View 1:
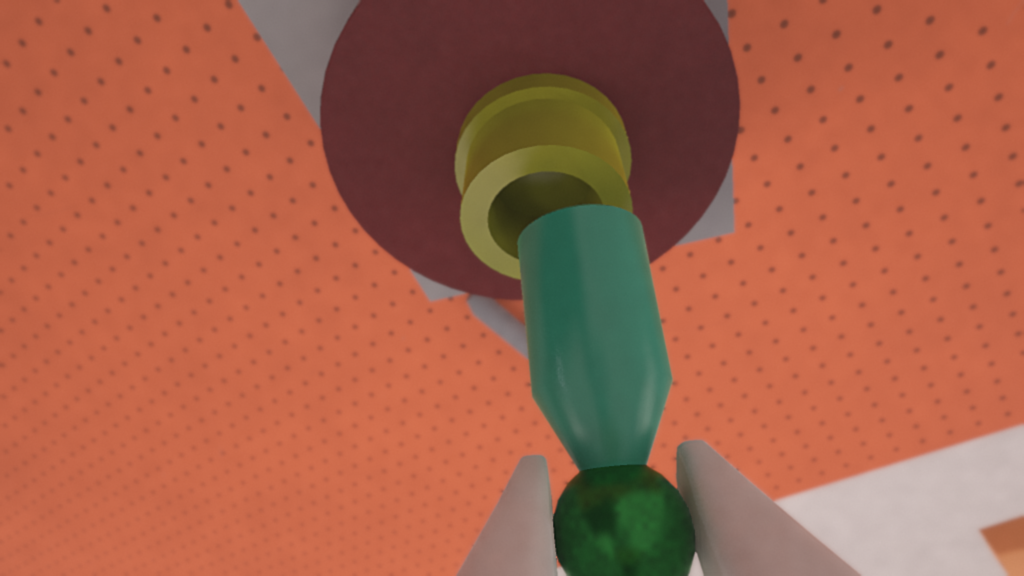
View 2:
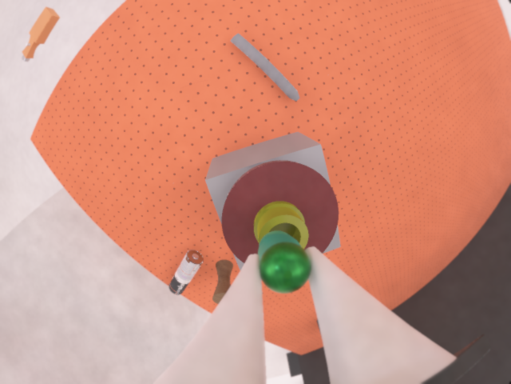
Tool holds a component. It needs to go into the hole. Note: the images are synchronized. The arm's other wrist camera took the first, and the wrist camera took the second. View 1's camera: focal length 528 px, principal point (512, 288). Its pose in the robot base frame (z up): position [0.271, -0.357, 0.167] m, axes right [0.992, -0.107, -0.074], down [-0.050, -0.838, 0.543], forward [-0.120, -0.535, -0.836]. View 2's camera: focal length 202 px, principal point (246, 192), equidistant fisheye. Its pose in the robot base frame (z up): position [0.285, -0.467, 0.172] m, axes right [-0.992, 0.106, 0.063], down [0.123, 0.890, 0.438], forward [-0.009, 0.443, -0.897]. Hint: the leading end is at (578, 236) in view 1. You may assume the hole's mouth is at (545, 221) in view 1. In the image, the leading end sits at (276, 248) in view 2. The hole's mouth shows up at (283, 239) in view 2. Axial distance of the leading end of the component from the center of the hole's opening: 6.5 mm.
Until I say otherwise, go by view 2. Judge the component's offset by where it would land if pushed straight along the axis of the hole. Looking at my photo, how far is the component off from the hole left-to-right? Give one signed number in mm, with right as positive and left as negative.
-5.1 mm

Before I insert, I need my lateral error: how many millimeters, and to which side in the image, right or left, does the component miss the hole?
5.1 mm, left

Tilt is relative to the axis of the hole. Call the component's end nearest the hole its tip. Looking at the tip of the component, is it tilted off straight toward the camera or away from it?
Away

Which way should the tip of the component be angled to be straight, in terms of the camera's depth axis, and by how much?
Toward the camera, 21°

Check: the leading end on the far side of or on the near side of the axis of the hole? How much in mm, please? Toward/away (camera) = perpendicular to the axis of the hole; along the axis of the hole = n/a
0.6 mm to the far side
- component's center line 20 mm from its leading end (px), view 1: (597, 364)
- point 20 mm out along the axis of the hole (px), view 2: (290, 258)
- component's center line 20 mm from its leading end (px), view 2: (279, 255)
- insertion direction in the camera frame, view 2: [0.01, -0.23, 0.97]
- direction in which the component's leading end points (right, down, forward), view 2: [0.09, 0.12, 0.99]
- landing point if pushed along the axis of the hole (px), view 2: (275, 242)
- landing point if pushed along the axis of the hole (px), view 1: (575, 210)
